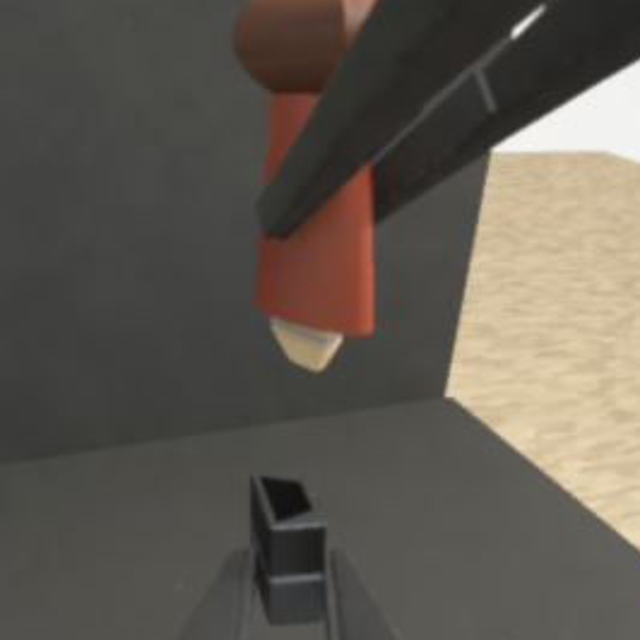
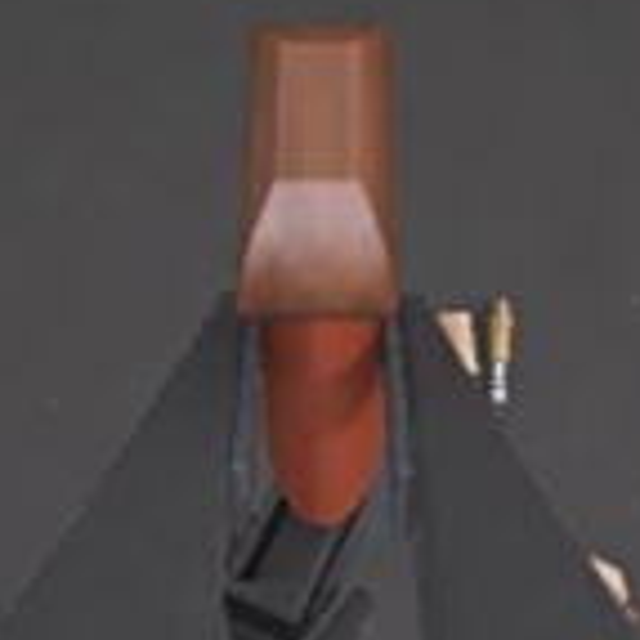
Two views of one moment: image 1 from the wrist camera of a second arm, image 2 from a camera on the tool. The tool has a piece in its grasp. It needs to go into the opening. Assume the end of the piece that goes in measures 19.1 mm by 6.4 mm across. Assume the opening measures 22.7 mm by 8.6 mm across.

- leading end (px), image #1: [309, 364]
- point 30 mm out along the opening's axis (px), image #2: [290, 431]
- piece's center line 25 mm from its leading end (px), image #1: [313, 241]
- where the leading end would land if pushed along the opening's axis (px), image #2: [327, 527]
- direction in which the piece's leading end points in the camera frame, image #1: [-0.02, 0.93, 0.36]
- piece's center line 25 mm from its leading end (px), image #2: [323, 342]
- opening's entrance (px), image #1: [287, 496]
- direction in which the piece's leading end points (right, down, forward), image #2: [0.04, 0.64, 0.77]
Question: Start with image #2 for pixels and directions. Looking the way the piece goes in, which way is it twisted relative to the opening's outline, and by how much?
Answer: Counterclockwise, 24°
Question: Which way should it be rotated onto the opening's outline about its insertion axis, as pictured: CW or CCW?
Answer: CW
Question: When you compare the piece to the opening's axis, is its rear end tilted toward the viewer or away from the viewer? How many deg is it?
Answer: 0 degrees
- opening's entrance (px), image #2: [295, 525]
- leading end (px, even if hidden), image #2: [325, 437]
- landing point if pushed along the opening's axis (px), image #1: [305, 492]
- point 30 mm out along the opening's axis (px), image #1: [290, 362]
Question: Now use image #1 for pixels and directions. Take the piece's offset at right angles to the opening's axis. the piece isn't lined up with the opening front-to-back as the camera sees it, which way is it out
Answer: back, away from the camera
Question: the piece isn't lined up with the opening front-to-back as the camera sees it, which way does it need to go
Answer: forward, toward the camera
